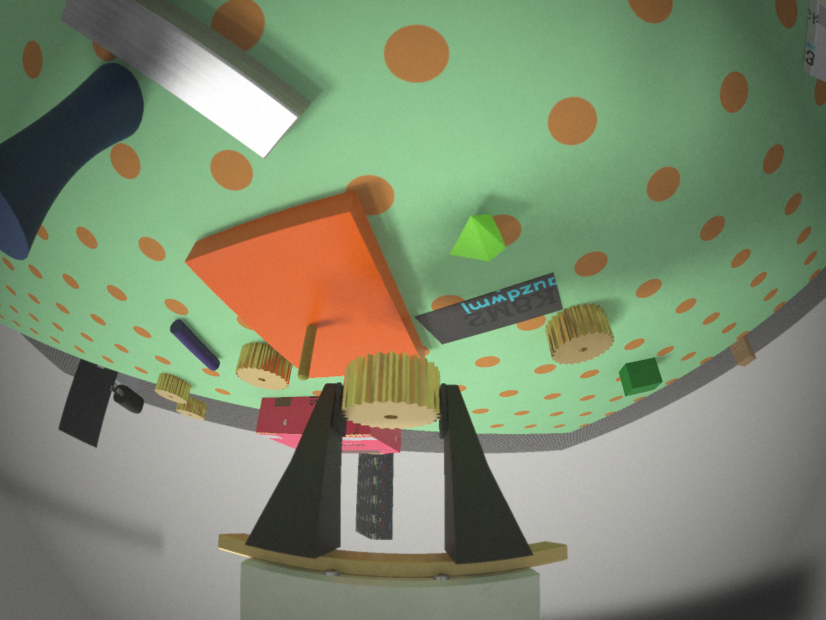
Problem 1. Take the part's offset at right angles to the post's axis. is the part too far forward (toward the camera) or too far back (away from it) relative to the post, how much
too far forward, 18.1 mm
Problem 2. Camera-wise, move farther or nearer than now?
Farther
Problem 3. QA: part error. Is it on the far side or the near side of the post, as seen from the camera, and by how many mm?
Near side, 18.1 mm
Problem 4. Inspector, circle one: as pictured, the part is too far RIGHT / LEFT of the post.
Right
